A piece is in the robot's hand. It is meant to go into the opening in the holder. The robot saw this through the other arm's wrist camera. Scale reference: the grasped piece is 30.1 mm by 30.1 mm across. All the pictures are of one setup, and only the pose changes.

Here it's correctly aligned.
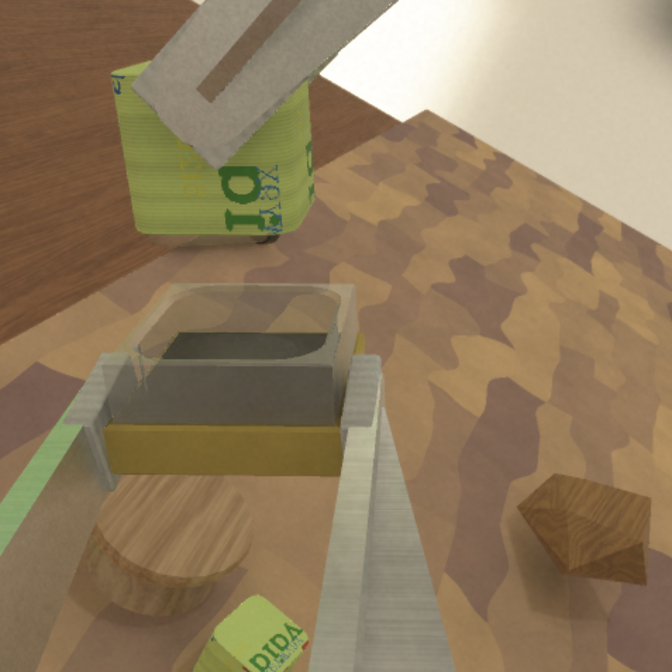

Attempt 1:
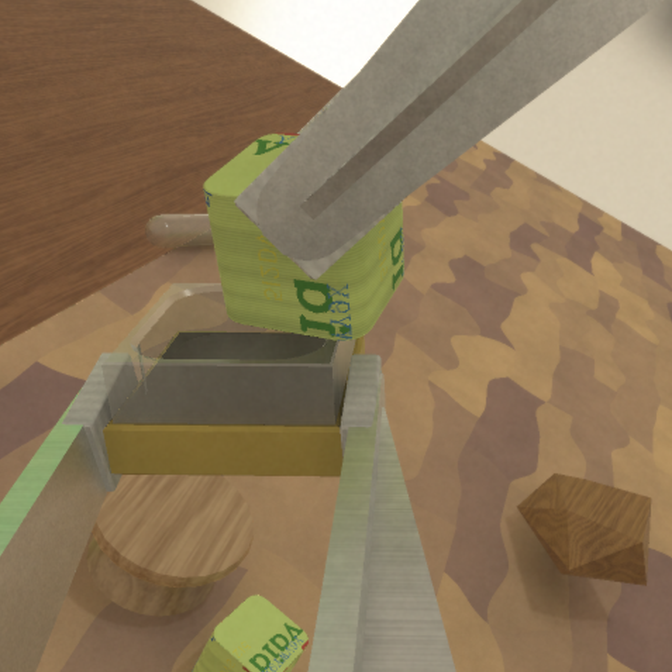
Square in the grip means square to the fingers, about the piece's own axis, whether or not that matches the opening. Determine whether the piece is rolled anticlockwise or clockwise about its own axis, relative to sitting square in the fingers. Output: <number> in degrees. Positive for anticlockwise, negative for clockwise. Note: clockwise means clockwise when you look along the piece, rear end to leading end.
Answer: -15.7
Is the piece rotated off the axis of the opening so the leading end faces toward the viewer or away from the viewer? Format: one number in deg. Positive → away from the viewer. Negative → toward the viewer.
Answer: 10.6
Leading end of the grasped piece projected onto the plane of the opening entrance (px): (320, 318)
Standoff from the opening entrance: 5.7 mm

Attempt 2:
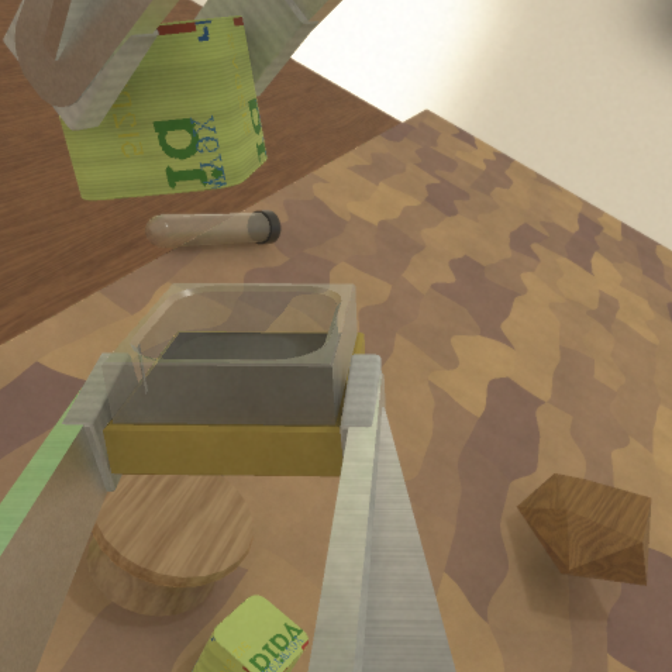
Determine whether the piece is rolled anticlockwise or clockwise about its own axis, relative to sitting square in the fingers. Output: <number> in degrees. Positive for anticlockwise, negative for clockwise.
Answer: 26.3
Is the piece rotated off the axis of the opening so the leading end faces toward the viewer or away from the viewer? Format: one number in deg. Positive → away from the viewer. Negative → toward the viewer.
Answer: -2.6
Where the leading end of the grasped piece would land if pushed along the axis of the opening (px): (199, 317)
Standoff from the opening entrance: 29.3 mm

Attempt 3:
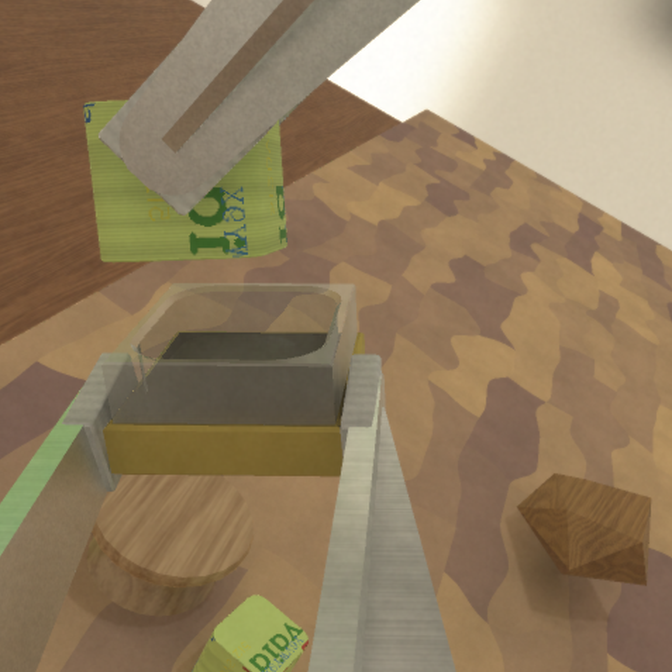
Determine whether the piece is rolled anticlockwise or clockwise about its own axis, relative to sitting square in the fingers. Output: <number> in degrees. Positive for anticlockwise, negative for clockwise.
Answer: 0.3
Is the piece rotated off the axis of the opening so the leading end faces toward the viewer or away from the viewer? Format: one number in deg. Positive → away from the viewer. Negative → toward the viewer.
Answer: -13.6
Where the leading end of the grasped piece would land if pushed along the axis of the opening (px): (210, 326)
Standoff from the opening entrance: 15.5 mm

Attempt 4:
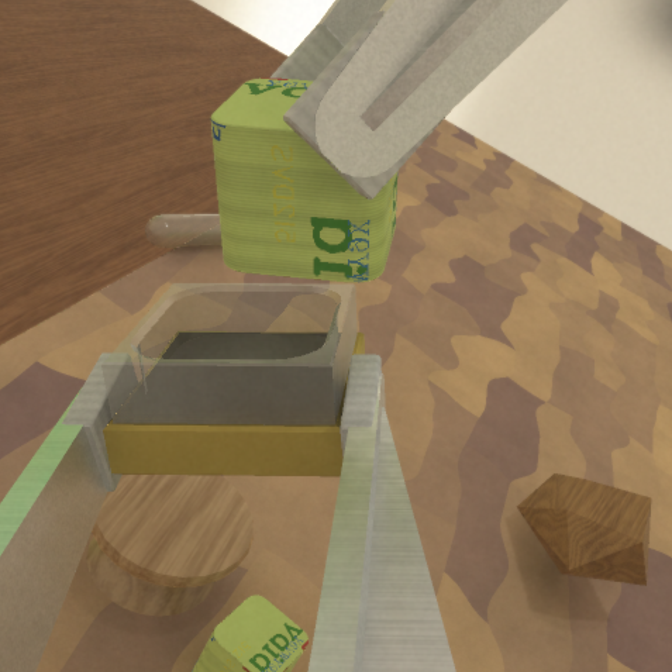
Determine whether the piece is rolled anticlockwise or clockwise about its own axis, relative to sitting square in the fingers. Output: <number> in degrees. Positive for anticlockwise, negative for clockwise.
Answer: -24.1
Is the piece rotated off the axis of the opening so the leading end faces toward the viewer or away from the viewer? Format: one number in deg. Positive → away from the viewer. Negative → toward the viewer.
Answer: 8.6
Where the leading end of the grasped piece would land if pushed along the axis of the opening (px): (319, 320)
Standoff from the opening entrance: 16.7 mm

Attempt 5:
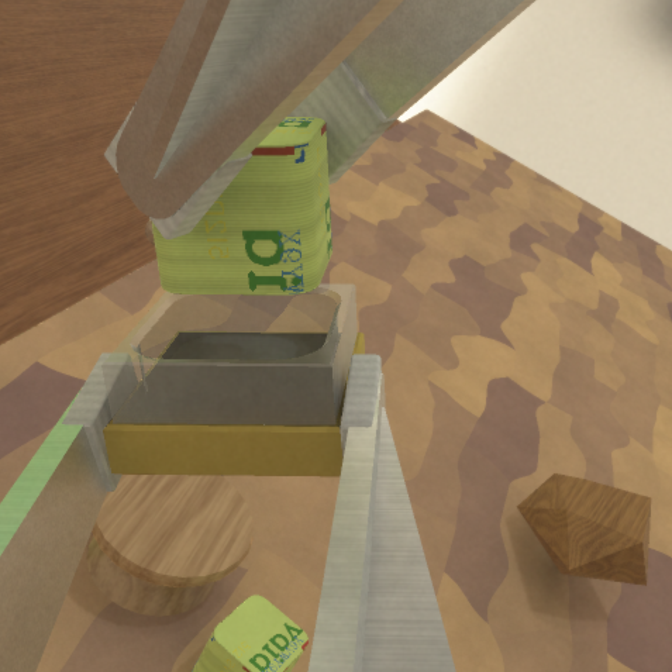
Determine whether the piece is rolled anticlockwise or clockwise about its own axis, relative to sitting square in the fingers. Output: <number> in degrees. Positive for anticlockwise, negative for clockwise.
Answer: 29.1
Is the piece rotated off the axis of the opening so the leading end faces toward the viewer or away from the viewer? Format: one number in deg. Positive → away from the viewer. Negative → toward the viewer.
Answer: 0.1
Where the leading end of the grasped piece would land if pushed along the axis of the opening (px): (257, 318)
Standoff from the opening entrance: 11.1 mm

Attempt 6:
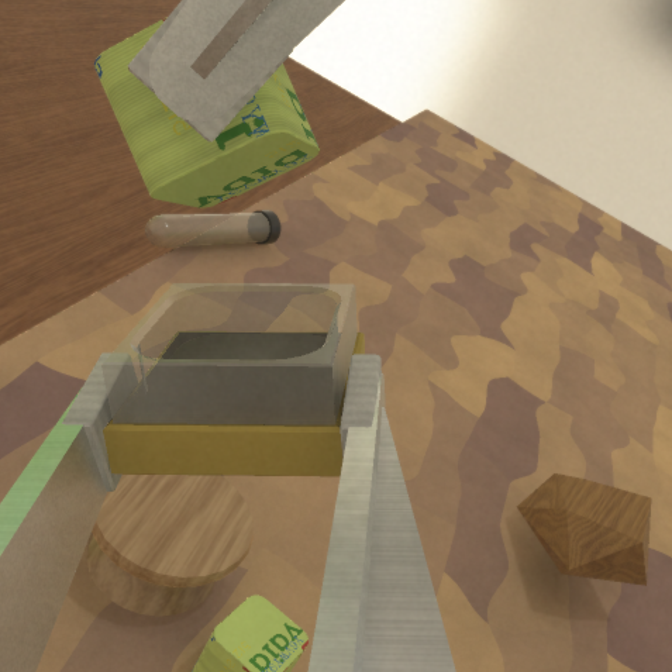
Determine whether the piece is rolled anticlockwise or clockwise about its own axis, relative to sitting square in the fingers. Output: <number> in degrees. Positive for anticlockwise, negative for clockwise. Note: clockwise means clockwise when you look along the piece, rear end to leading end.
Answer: -5.7
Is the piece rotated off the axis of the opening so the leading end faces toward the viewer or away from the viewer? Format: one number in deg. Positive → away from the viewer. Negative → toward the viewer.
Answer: -28.4
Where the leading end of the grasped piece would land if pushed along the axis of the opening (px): (253, 302)
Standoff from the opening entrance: 28.1 mm

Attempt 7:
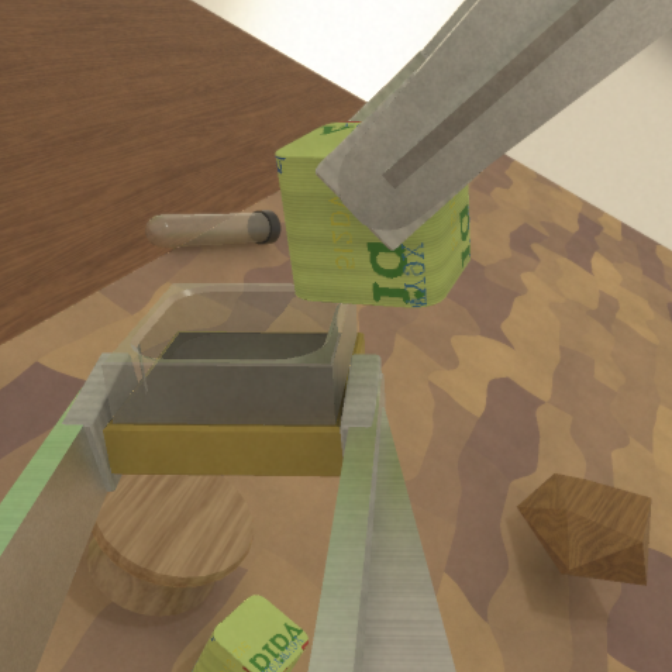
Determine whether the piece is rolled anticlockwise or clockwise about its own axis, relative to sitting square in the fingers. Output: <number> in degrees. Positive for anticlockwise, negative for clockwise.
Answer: -15.5
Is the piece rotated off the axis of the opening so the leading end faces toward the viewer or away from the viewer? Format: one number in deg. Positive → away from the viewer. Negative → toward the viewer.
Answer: 1.3
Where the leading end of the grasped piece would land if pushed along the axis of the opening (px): (387, 320)
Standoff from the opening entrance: 10.0 mm
